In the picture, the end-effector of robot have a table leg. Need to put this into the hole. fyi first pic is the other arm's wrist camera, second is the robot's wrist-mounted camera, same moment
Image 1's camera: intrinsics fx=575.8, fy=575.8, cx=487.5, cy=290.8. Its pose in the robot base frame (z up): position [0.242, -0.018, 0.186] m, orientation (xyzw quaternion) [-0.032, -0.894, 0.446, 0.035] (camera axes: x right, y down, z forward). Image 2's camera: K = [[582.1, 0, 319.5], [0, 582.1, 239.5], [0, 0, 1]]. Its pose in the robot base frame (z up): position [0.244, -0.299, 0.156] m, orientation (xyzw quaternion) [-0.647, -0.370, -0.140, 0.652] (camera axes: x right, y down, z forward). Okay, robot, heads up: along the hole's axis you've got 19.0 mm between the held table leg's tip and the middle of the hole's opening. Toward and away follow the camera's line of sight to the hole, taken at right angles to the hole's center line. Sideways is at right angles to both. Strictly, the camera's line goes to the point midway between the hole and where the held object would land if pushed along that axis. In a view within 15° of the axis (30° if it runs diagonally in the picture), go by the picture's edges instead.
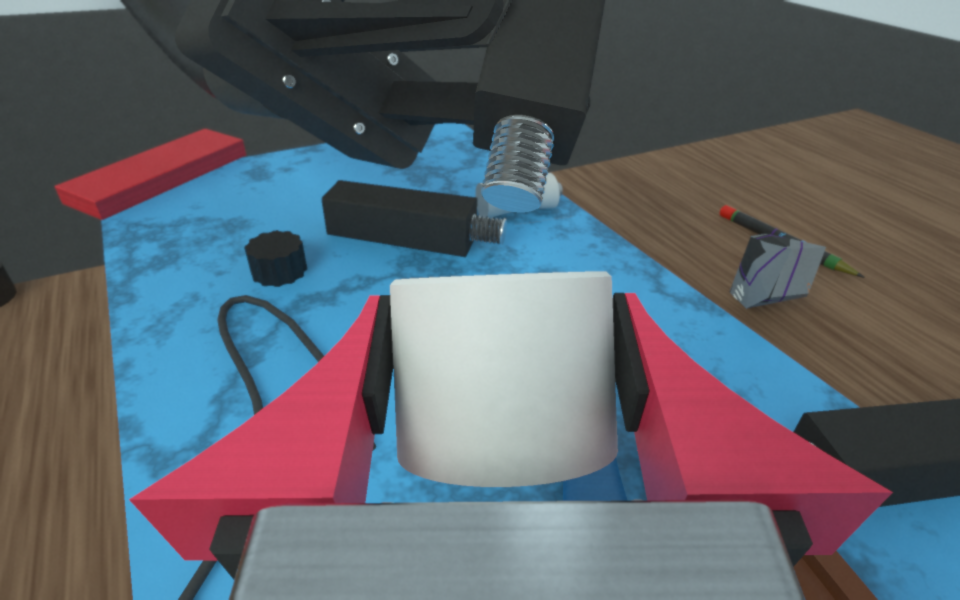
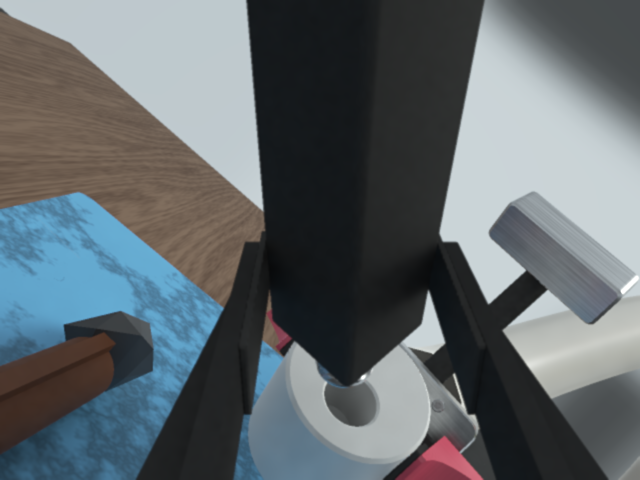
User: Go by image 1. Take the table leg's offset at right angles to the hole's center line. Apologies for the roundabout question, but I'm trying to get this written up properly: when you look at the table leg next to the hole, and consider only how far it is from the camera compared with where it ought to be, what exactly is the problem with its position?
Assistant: It's too far from the camera
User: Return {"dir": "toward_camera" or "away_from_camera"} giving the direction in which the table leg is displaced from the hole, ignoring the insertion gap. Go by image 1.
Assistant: {"dir": "away_from_camera"}
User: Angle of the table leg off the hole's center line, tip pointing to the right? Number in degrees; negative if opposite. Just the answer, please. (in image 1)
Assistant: -13
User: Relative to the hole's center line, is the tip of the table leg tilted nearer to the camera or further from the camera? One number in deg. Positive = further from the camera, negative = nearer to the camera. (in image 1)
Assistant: -18
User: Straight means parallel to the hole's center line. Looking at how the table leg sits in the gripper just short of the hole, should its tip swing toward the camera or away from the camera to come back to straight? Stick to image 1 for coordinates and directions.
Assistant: Its tip should swing 18° away from the camera.
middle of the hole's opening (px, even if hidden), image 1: (491, 276)
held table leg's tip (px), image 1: (510, 199)
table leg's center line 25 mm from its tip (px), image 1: (528, 113)
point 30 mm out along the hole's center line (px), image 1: (486, 147)
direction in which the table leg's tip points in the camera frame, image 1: [-0.20, 0.94, -0.27]
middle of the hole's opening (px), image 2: (351, 398)
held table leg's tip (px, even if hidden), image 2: (344, 363)
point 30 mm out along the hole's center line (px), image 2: (398, 343)
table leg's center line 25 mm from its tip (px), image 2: (347, 305)
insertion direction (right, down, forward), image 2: [-0.37, 0.66, 0.65]
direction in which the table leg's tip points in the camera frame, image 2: [0.00, 0.70, 0.72]
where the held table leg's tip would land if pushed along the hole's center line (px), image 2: (318, 397)
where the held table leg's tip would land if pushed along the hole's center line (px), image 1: (513, 275)
